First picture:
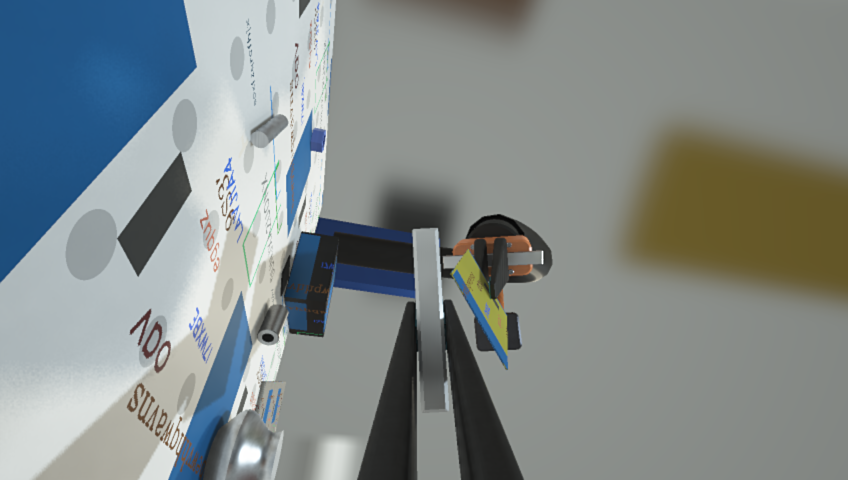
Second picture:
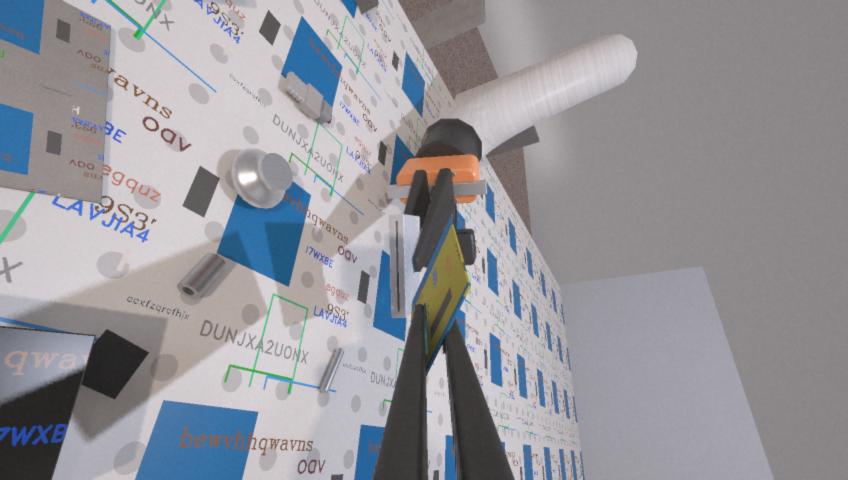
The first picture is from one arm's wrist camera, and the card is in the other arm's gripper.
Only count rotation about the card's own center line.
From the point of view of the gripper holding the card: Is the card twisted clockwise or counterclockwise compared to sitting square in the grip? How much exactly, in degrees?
clockwise, 25.7 degrees

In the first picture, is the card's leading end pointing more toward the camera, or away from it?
toward

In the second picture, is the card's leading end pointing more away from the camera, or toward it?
away

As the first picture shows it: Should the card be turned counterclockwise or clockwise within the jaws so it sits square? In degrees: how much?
clockwise, 25.7 degrees

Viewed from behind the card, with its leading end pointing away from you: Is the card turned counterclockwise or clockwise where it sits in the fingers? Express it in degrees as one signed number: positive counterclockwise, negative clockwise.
-25.7
